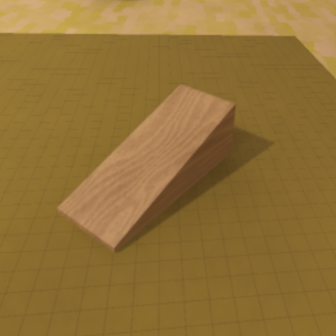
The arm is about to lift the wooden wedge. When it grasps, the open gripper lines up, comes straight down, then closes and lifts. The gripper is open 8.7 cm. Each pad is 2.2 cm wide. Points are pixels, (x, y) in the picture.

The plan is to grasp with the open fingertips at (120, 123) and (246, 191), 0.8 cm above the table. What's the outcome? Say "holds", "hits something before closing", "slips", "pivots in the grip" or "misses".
holds
